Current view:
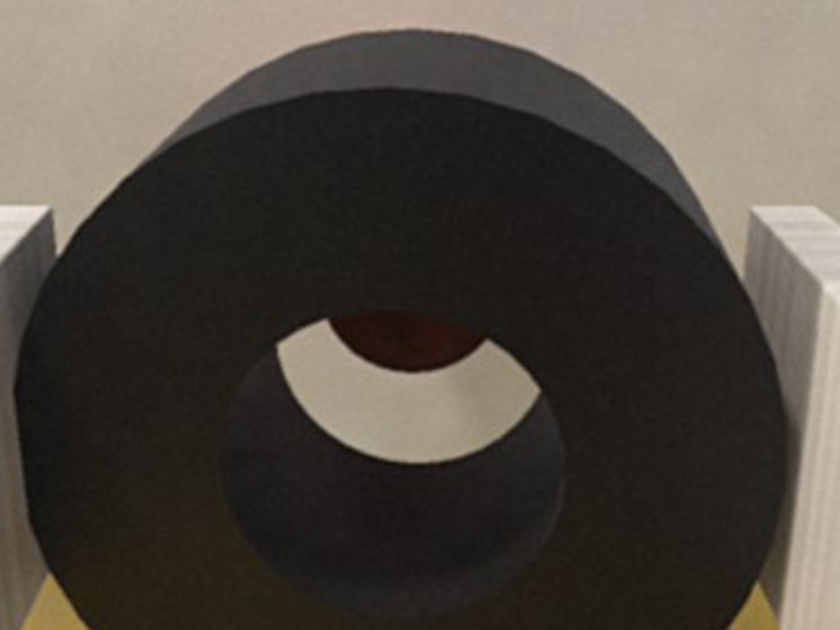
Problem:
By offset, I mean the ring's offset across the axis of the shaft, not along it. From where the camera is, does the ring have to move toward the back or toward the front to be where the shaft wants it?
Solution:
front
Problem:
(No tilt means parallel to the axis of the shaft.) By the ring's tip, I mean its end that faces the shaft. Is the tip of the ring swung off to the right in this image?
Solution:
Yes.
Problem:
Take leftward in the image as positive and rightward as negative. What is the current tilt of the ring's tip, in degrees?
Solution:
-4.4°
